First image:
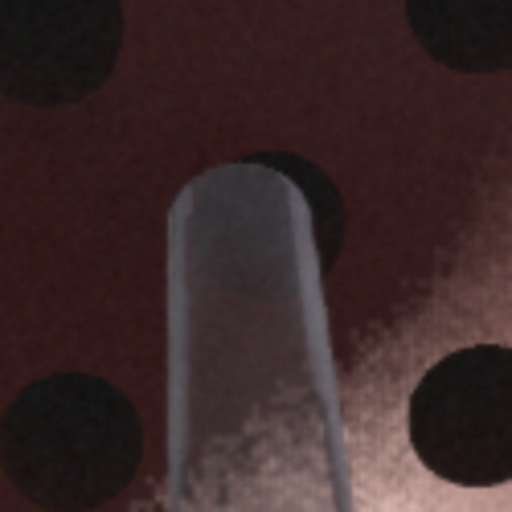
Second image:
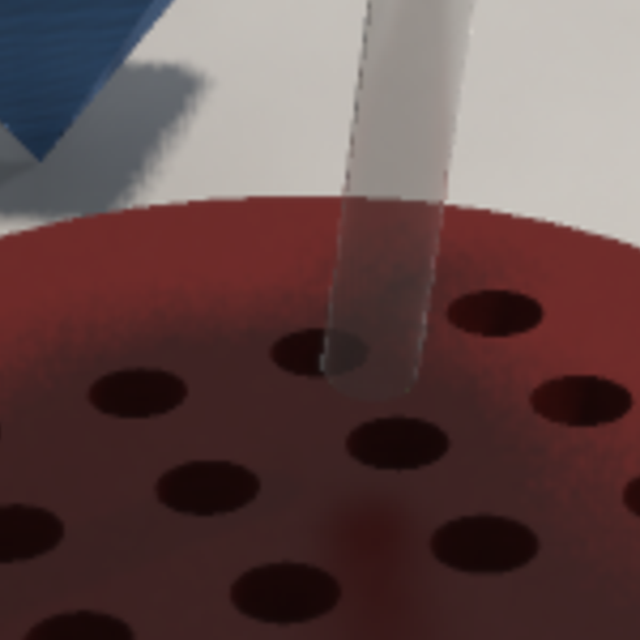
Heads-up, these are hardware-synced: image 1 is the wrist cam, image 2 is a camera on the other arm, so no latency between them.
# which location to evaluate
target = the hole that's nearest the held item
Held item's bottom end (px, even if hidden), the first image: x=238, y=227
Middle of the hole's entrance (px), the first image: x=269, y=227
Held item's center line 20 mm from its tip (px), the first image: x=248, y=348
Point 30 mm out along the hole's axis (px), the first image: x=305, y=340
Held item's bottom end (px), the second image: x=368, y=376
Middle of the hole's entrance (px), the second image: x=397, y=443
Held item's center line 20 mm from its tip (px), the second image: x=393, y=199
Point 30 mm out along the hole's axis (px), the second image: x=399, y=167
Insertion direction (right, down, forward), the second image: [0.05, 0.78, 0.62]
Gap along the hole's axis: 8.5 mm
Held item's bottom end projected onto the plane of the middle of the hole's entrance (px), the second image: x=368, y=451
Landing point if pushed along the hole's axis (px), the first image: x=231, y=200
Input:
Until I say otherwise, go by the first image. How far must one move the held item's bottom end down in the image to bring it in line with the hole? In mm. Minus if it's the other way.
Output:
1.8
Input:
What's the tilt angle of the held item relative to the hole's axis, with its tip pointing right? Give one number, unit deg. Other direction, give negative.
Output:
1
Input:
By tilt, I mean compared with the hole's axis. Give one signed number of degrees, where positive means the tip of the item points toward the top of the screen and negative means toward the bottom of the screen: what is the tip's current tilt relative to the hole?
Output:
8
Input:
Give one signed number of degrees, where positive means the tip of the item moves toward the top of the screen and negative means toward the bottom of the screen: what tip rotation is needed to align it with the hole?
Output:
-8
